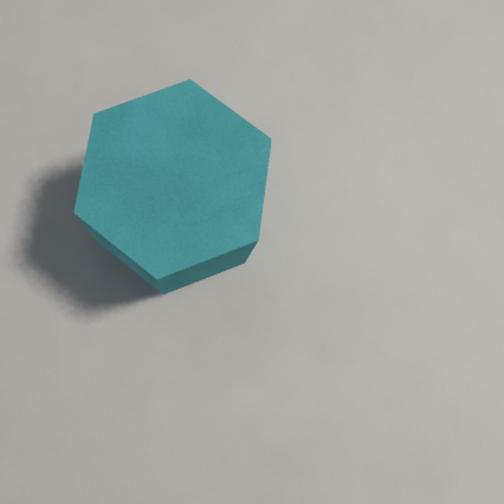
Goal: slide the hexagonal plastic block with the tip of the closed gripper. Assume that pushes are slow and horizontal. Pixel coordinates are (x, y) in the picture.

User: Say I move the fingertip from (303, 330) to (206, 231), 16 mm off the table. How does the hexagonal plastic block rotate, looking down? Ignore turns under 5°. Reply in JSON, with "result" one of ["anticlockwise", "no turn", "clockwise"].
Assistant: {"result": "no turn"}
